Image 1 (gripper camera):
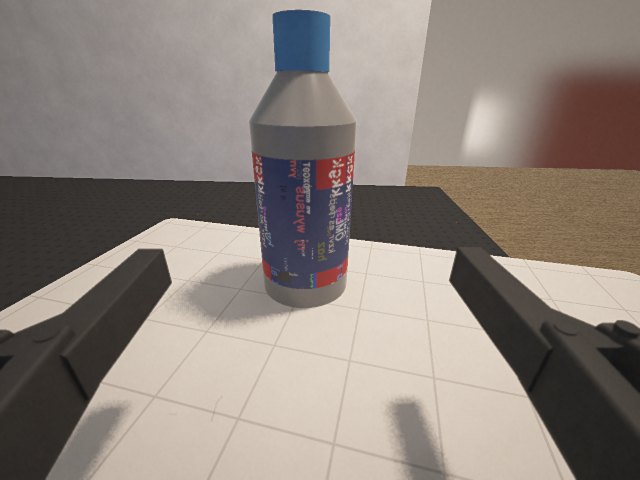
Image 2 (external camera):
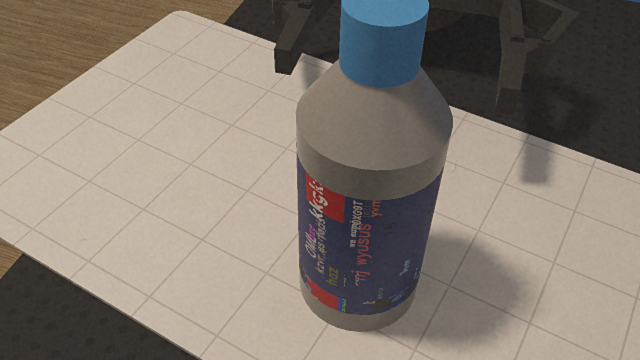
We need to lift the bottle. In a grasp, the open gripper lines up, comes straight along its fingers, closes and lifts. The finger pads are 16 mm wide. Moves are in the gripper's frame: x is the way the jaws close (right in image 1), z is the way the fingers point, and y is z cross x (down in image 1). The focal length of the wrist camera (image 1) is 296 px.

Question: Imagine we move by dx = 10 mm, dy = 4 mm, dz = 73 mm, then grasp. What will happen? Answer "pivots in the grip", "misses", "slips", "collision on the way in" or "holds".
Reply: holds

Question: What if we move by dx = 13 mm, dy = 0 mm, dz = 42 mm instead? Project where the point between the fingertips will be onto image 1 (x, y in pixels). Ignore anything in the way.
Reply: (338, 221)

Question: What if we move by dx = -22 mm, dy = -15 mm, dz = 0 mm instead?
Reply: (250, 231)

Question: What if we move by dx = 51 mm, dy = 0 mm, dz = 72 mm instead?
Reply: (396, 200)

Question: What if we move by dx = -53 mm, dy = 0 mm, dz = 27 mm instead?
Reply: (197, 234)

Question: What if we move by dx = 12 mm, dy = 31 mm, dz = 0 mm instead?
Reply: (340, 326)

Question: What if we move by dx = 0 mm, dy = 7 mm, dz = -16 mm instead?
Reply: (312, 307)

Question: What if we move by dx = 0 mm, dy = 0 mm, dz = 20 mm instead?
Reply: (312, 241)
